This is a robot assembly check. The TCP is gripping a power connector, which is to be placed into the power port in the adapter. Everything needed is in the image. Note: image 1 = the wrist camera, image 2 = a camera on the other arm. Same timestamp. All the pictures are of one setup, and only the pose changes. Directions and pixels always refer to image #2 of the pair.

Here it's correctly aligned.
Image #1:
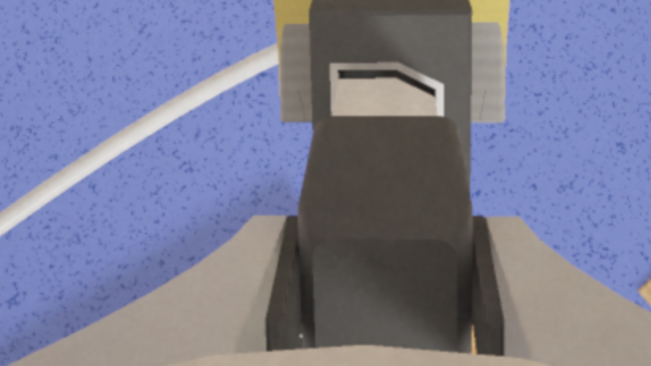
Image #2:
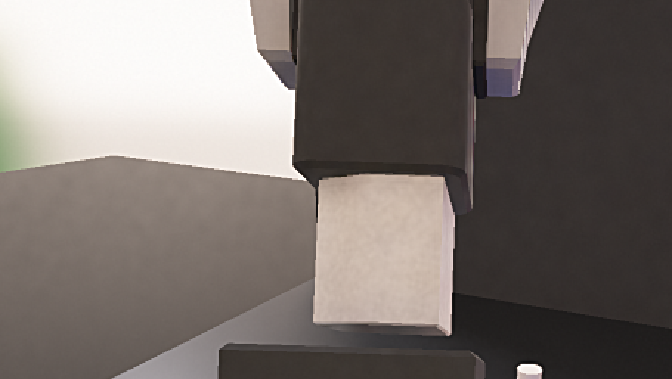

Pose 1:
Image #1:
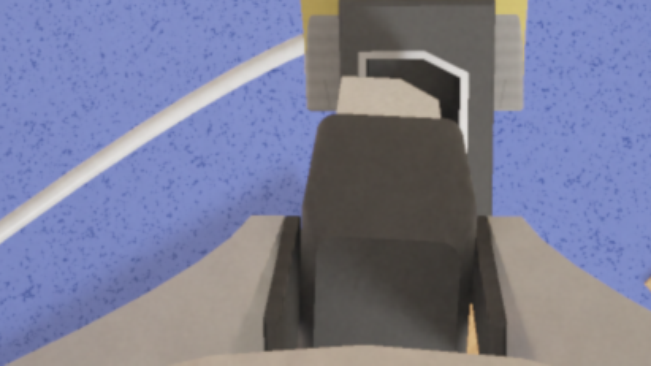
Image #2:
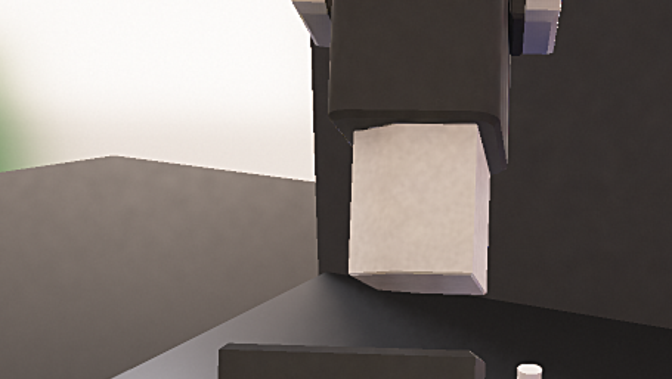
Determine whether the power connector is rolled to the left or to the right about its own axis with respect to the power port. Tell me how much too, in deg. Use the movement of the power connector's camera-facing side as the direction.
3° left

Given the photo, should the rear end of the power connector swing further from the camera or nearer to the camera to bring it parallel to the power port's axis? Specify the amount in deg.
0°

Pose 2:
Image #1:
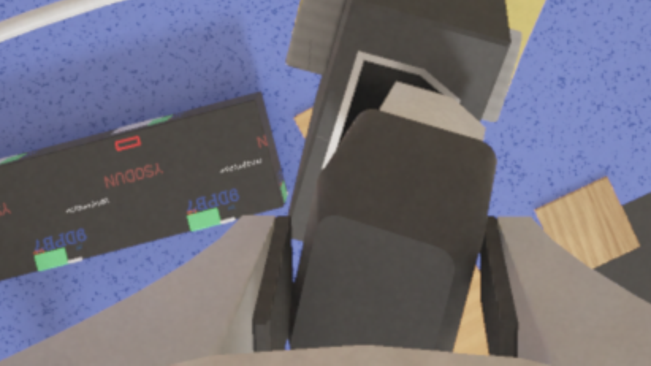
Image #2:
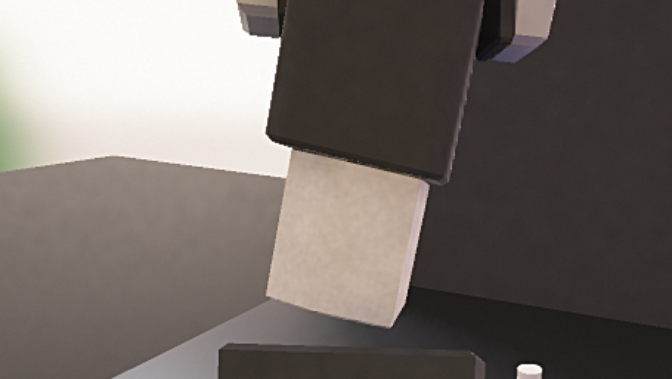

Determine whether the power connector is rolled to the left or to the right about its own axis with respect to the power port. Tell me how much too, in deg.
5° right

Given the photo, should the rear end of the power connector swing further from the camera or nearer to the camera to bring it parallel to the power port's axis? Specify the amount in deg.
14° further

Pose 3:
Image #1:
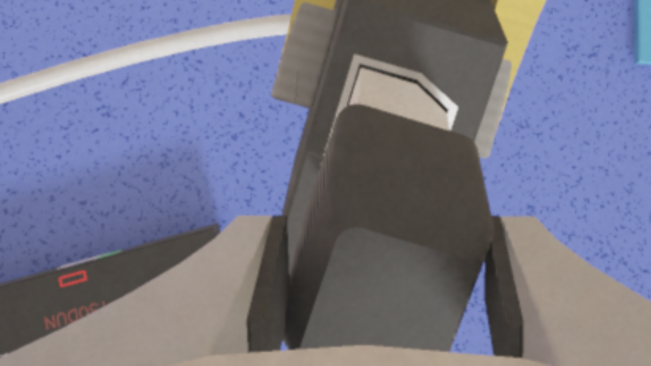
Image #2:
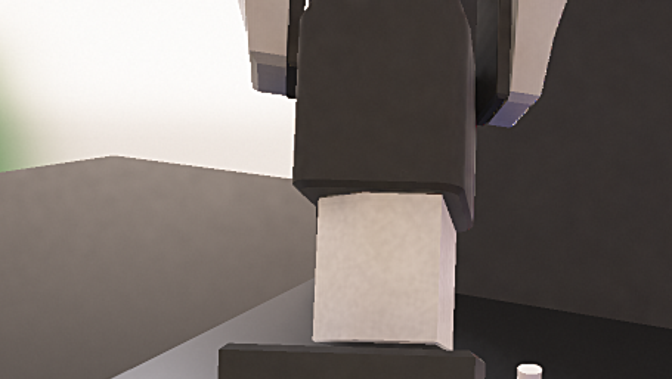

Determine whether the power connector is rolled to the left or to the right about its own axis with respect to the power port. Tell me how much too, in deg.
1° left

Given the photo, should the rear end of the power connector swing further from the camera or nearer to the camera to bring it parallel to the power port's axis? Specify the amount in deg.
1° nearer

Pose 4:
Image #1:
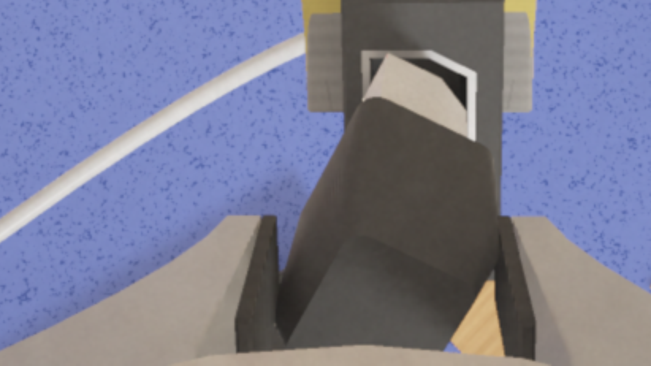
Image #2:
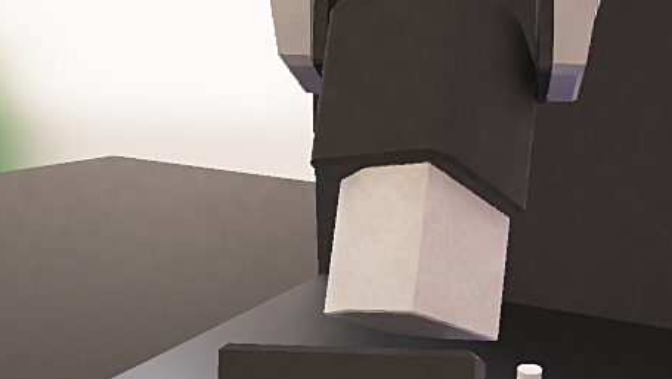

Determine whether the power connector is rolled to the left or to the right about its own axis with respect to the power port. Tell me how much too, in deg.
27° left

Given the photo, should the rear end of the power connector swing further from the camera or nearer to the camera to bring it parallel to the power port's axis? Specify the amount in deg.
4° nearer
